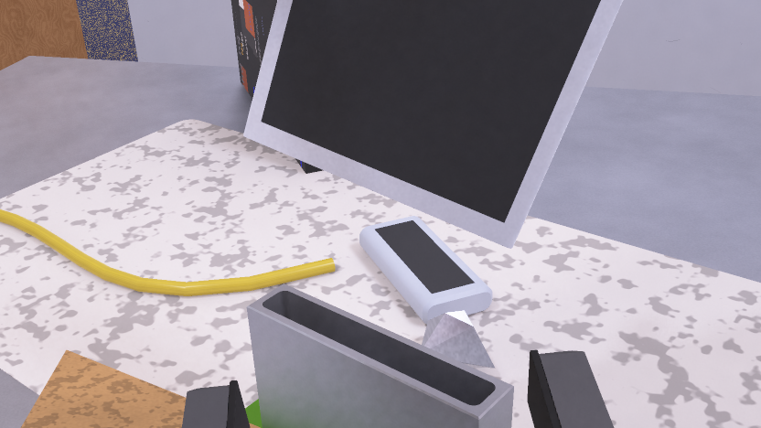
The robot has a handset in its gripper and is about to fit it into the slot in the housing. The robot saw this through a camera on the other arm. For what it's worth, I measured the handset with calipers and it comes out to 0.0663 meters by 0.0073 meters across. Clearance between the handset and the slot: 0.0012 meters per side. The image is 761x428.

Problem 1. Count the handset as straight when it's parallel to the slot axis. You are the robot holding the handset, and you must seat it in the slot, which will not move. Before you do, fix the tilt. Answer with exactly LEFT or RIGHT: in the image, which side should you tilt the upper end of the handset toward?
LEFT

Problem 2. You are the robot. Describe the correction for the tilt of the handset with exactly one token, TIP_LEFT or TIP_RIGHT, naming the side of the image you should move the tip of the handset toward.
TIP_RIGHT

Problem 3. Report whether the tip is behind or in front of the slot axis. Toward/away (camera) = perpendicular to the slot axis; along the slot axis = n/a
behind

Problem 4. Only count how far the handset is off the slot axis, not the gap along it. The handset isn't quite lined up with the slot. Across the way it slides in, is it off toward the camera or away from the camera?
away

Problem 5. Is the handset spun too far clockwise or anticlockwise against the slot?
anticlockwise

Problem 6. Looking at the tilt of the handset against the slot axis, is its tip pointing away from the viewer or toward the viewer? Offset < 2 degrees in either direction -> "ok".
toward

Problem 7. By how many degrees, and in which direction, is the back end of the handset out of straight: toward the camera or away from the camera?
3°, away from the camera
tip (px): (376, 185)
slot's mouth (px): (369, 341)
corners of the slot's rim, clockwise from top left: (258, 304), (283, 288), (499, 386), (475, 408)
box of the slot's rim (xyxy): [258, 288, 499, 408]
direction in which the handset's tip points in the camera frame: [-0.27, 0.84, 0.47]
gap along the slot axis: 41.4 mm
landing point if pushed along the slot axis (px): (381, 334)
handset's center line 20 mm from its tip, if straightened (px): (373, 102)
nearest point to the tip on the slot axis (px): (362, 192)
